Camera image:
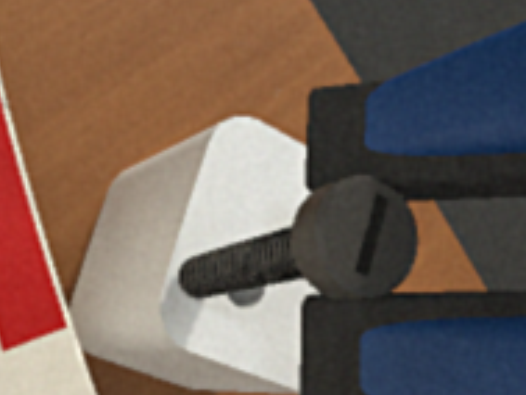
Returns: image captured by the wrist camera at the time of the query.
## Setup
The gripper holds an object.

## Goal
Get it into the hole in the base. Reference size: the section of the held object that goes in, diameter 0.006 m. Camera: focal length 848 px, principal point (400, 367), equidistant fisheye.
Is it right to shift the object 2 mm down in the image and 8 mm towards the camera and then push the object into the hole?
Not yet. That move goes the wrong way. Swing the object's tail end 6° away from the camera, pivoting on its leading end. Move the object 2 mm down in the image and 8 mm away from the camera. Then guide it straight in.
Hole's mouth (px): (244, 283)
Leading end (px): (196, 277)
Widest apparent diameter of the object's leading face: 42 px
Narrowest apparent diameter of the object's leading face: 39 px
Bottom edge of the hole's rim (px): (249, 307)
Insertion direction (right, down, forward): [-0.66, 0.00, 0.75]
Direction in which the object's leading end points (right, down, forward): [-0.58, 0.00, 0.82]
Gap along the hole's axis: 1 mm
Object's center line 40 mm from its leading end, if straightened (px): (387, 242)
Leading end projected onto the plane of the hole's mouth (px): (192, 278)
